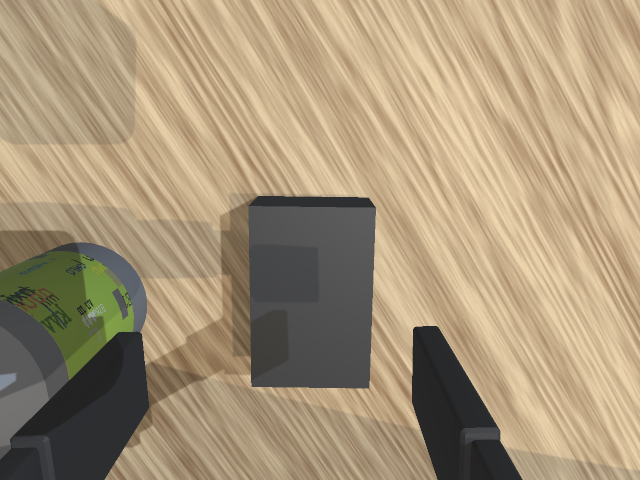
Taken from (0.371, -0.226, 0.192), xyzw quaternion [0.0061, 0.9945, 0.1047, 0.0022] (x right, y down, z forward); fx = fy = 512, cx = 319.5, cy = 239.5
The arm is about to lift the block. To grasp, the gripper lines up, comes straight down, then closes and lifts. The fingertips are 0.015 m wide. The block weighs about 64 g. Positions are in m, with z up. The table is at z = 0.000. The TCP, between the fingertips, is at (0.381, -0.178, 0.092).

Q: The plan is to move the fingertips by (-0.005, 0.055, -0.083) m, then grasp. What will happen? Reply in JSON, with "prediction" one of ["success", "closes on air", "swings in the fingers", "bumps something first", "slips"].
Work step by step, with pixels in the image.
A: Open fingertips: (242, 403) and (385, 400)
Their height above the table: 0.009 m
Way in: clear.
Between the pads: nothing. They close 0.007 m to the side of it.
Answer: {"prediction": "closes on air"}

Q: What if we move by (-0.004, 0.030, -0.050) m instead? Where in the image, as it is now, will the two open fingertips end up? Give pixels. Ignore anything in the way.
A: (218, 385) and (394, 382)

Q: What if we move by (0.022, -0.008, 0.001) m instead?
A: (37, 338) and (308, 332)

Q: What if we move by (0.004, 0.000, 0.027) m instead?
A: (67, 447) and (418, 441)

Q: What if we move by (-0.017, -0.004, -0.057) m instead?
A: (258, 277) and (435, 273)
